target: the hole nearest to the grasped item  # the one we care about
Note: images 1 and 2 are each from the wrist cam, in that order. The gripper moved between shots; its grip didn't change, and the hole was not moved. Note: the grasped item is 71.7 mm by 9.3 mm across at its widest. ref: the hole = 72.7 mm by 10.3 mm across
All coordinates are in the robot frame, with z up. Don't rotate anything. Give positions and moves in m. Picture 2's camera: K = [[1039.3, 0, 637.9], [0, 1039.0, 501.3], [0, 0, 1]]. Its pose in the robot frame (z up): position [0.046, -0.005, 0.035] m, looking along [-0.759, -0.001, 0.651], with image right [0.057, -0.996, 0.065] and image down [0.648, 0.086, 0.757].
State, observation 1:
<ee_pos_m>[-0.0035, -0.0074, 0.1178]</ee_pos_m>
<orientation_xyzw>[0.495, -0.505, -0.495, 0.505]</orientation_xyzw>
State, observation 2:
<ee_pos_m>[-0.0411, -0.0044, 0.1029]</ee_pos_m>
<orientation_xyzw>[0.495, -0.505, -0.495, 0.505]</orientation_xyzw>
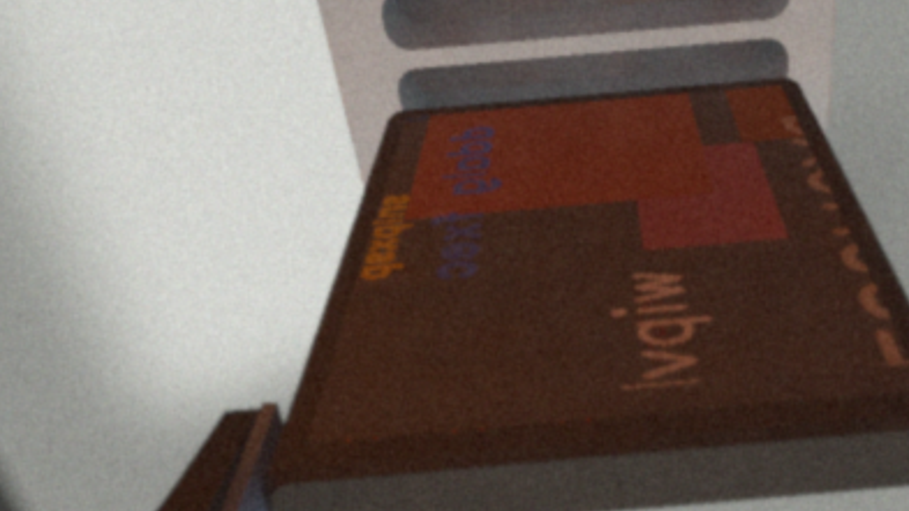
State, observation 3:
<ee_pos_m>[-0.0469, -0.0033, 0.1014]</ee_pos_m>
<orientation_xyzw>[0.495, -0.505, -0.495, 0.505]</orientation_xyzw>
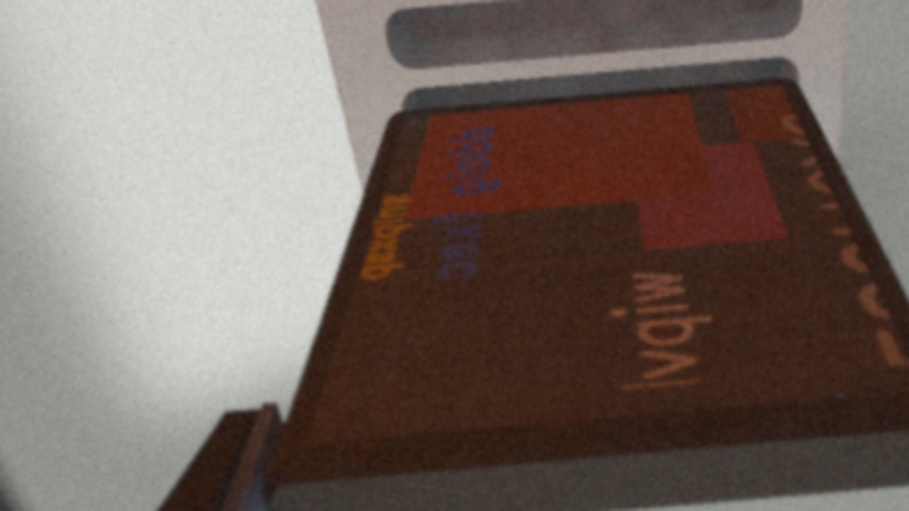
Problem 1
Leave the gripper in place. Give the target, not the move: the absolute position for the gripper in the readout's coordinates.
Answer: [-0.0469, -0.0033, 0.1014]
